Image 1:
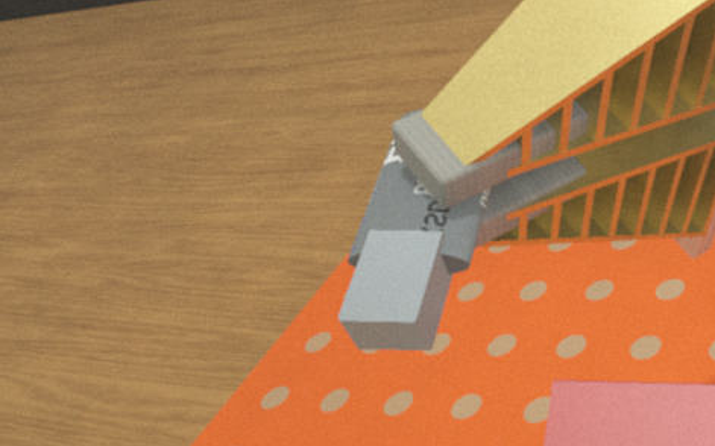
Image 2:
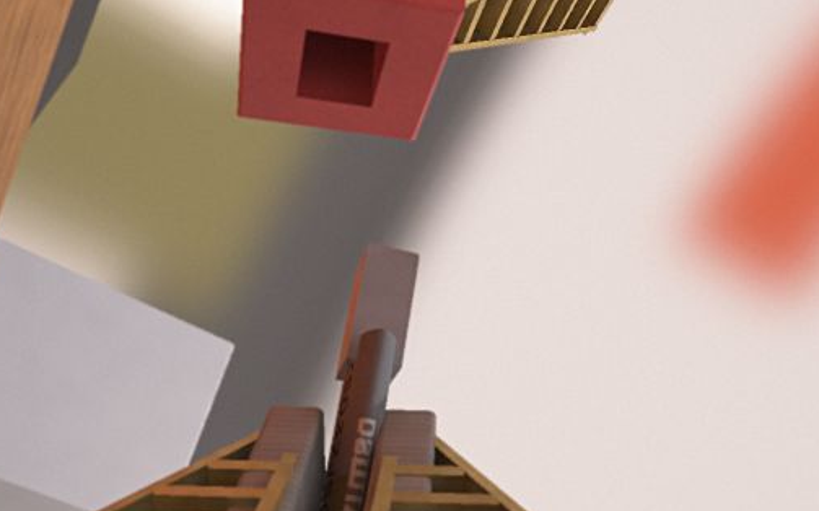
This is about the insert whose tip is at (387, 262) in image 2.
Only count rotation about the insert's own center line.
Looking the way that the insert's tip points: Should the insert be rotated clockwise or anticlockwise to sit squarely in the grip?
Anticlockwise
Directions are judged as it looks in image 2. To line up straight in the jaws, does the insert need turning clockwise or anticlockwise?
Anticlockwise
